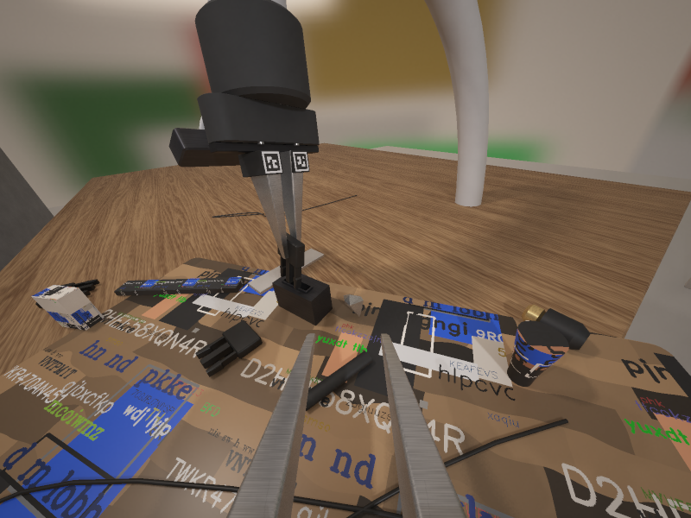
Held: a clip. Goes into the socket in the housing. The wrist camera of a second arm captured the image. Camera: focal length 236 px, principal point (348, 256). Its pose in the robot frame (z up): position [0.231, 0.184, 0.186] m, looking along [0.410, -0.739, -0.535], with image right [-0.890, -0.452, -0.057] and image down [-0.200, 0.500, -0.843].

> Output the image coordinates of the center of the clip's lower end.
(290, 281)

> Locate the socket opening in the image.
(296, 283)

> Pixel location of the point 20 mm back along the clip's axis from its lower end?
(290, 264)

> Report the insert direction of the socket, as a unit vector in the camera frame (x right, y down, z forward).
[0.06, 0.84, 0.54]

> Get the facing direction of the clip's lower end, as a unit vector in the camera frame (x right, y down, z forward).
[-0.11, 0.88, 0.46]

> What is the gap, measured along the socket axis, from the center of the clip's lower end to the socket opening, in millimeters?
3.6

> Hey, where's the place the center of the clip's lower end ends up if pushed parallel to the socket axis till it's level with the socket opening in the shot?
(291, 284)

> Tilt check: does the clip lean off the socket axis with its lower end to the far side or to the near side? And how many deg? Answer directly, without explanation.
1.3° to the near side

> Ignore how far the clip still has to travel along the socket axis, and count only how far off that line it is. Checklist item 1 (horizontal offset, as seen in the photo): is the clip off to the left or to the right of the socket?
Left

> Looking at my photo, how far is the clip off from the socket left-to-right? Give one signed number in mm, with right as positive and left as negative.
-5.5 mm

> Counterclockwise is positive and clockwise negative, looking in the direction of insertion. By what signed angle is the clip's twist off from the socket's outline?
-12.7°

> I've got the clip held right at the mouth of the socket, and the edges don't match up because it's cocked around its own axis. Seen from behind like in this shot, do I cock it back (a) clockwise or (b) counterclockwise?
b

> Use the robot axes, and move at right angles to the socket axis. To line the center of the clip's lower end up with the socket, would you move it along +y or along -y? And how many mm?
3.3 mm -y

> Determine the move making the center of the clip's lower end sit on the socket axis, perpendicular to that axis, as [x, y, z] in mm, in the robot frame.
[-4.5, -3.3, 0.0]

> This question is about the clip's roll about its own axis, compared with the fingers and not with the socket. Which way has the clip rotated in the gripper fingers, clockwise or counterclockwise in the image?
Clockwise

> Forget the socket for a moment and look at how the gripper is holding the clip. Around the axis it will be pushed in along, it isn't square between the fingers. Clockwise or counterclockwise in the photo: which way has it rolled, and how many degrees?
clockwise, 9.1 degrees

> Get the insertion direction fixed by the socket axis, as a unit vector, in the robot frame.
[0.00, 0.00, -1.00]

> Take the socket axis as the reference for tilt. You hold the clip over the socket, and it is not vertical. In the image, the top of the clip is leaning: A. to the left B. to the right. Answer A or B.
B

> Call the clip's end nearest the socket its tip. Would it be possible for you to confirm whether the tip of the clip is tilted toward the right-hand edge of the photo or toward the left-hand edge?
It is tilted toward the left-hand edge.
